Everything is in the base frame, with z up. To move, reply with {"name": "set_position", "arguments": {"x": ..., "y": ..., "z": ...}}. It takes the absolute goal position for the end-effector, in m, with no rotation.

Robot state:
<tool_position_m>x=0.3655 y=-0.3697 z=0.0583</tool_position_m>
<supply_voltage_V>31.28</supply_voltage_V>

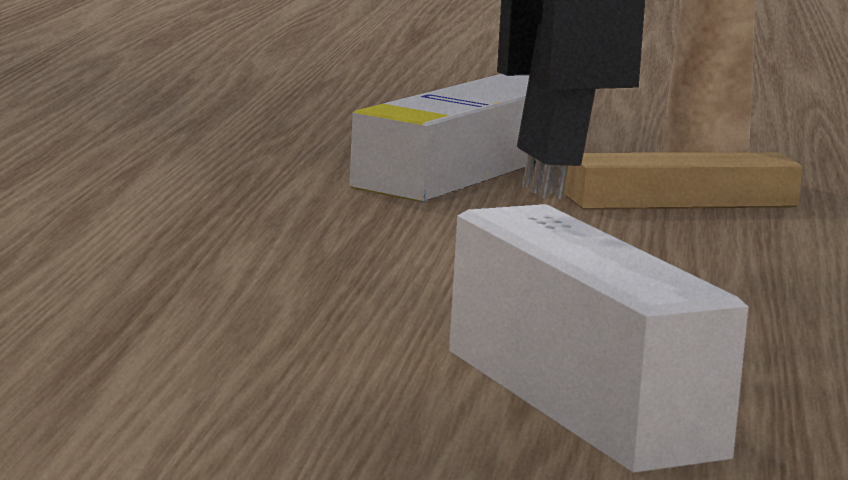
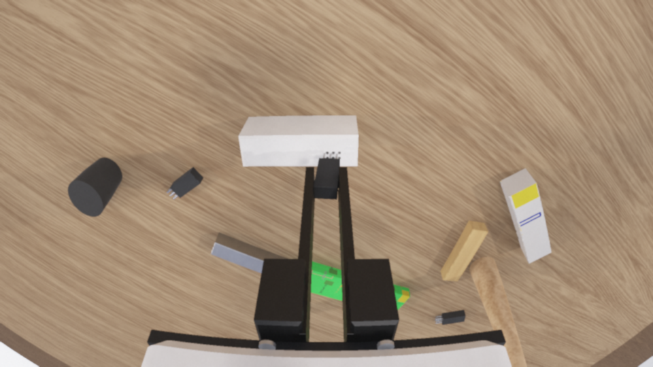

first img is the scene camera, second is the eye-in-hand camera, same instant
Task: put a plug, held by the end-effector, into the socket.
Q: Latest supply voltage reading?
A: 31.28 V

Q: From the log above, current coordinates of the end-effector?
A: x=0.3655 y=-0.3697 z=0.0583

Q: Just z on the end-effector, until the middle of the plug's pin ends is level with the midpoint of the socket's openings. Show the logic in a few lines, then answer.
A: Now at x=0.3655 y=-0.3697 z=0.0583
Move by x=0.0000 y=0.0000 z=-0.0065
x: 0.3655 + 0.0000 = 0.3655
y: -0.3697 + 0.0000 = -0.3697
z: 0.0583 - 0.0065 = 0.0518
So: {"name": "set_position", "arguments": {"x": 0.3655, "y": -0.3697, "z": 0.0518}}
